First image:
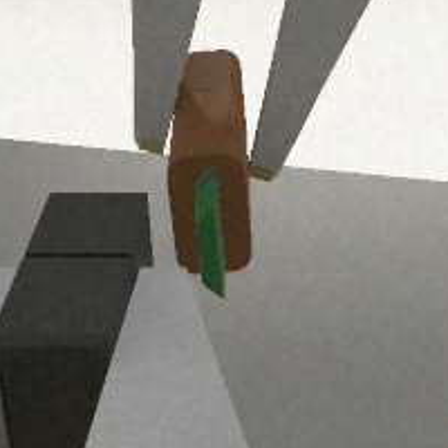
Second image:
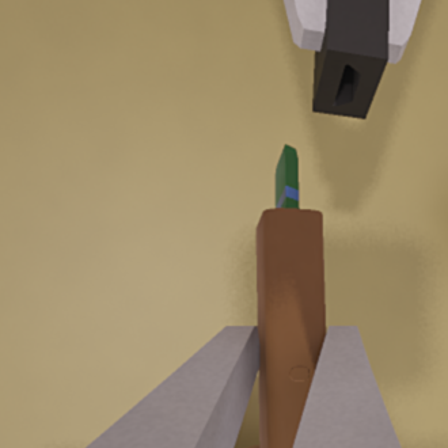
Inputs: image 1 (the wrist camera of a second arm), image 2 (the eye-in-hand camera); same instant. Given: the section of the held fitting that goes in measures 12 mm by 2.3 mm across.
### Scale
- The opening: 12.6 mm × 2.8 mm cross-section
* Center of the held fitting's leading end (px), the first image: (208, 254)
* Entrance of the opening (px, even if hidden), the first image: (108, 279)
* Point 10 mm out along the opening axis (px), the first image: (123, 229)
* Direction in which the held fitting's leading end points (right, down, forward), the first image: [0.08, 0.43, -0.90]
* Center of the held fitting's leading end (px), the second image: (286, 156)
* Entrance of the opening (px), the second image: (347, 87)
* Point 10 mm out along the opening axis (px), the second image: (345, 146)
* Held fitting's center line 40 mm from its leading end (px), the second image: (293, 421)
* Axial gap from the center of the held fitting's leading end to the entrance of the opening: 11 mm
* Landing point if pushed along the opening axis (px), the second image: (290, 90)
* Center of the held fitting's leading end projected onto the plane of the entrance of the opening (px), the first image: (199, 312)
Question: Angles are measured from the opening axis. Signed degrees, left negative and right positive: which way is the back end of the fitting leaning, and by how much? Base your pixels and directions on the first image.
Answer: -3.0°
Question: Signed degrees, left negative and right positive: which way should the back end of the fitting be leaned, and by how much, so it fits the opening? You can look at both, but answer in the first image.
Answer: +3.0°
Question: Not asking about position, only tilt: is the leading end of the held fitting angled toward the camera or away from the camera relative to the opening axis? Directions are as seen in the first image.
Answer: Toward
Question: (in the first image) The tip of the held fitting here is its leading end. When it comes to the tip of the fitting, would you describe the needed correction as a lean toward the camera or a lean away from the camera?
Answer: Away
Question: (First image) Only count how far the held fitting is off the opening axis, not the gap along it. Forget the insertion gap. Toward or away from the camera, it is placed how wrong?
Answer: Too far away from the camera
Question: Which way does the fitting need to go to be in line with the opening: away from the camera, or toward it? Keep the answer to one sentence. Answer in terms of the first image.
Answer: It needs to go toward the camera.
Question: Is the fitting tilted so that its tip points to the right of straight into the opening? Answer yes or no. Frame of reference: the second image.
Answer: no
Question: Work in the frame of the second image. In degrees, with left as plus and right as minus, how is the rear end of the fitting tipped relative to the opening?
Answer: -3.9°
